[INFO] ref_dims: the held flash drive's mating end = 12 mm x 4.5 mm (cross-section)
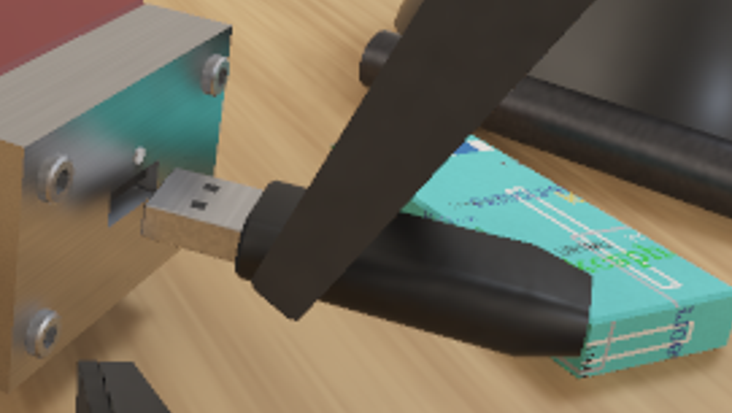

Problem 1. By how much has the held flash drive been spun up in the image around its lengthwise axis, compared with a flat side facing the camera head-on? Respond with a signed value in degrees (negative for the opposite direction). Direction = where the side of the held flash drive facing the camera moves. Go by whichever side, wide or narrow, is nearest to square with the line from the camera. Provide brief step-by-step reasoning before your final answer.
Across its tip, its midline runs from (155, 217) to (159, 184)
Square to the camera, that would run from (153, 218) to (162, 183)
So it's rolled about 28° down in the image
Final answer: -28
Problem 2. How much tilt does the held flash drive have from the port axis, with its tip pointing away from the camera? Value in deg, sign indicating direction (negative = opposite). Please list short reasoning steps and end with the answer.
If it were straight, the held flash drive would be seen about 68° from end-on
It's seen about 76° from end-on
Its back end leans 76 - 68 = 8° farther from the camera, so its tip points closer to the camera
Final answer: -8
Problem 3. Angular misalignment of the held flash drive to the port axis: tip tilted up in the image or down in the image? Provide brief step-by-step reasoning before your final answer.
Tip at (157, 201)
30 mm back along its center line: (411, 268)
If it were straight, that would be at (401, 286)
The difference has a component of 20.6 px up in the image
At about 8.98 px/mm, that's 20.6 / 8.98 = 2.3 mm
Its back end leans asin(2.3 / 30) = 4° that way, so its tip points down in the image
Final answer: down
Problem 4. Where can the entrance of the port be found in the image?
(133, 193)
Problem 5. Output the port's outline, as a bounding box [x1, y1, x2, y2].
[107, 158, 159, 229]
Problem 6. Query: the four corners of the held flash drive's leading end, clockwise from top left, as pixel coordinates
(174, 166), (171, 198), (139, 237), (143, 204)
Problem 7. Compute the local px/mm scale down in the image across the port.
8.0
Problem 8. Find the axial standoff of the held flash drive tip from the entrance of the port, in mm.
3.3 mm
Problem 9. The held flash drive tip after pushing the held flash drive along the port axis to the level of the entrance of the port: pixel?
(134, 192)
